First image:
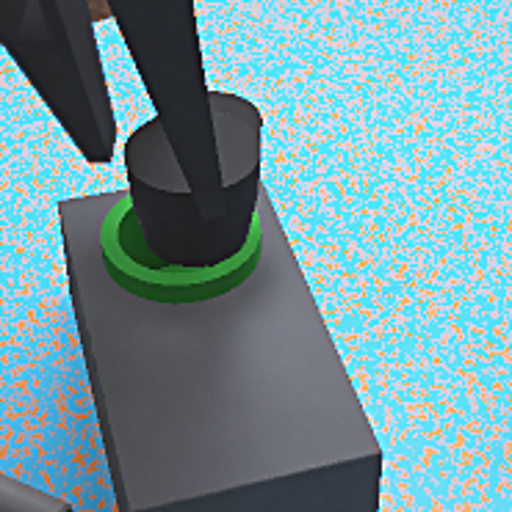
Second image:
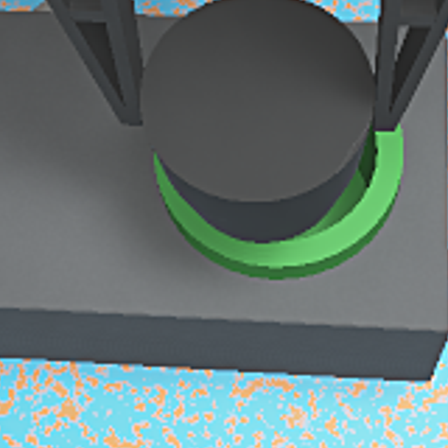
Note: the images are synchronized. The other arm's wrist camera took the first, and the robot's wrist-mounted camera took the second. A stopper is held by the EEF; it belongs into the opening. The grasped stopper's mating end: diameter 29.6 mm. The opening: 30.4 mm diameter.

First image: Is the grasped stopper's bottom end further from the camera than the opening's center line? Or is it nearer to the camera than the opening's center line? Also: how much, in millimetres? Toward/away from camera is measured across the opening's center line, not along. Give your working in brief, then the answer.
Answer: The first image: bottom at (196, 232), opening at (181, 230)
The second image: bottom at (263, 166), opening at (277, 147)
Let g be the gap along the axis, d the offset away from the first image's camera, and s the offset to the right in the first image
s ≈ 3.7 mm
In the first image it looks -0.8 mm out along the axis: 0.75 g + 0.66 d - 0.01 s = -0.8
In the second image it looks -2.4 mm across the axis (right is positive): 0.96 d - 0.29 s = -2.4
Solving: g = 0.2 mm, d = -1.4 mm
Answer: nearer, 1.4 mm
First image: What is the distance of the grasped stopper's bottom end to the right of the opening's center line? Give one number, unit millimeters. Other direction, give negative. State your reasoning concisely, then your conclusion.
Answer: Bottom at (196, 232), opening at (181, 230)
Gap along the axis ≈ 0.1 mm
Pushed straight in, it lands at (196, 232)
Its miss has a component of 15.5 px to the right
Scale that way ≈ 4.19 px/mm
Offset = 15.5 / 4.19 = 3.7 mm
Answer: 3.7
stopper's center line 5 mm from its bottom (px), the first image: (196, 216)
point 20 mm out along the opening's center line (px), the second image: (274, 88)
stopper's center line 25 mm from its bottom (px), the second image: (256, 92)
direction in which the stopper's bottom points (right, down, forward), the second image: [0.07, 0.44, 0.90]
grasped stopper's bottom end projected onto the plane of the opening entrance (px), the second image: (263, 167)
